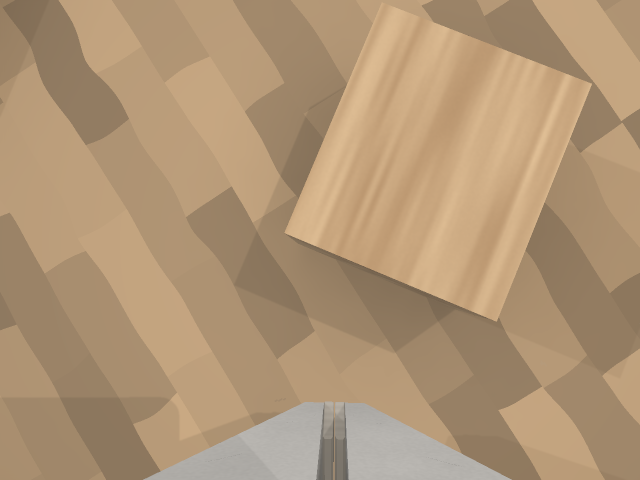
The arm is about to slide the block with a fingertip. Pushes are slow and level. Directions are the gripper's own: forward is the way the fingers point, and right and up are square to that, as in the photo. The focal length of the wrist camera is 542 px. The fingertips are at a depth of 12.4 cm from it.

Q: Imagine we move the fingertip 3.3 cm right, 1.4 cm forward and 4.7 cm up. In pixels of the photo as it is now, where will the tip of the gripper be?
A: (476, 214)

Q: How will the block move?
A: It slides, and turns counterclockwise by about 30° (seen from above).

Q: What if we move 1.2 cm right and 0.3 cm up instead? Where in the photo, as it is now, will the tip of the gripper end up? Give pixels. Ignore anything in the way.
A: (388, 416)

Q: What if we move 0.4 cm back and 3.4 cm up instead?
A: (334, 289)

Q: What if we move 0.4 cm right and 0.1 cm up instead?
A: (353, 421)

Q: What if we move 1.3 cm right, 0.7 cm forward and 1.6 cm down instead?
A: (387, 468)
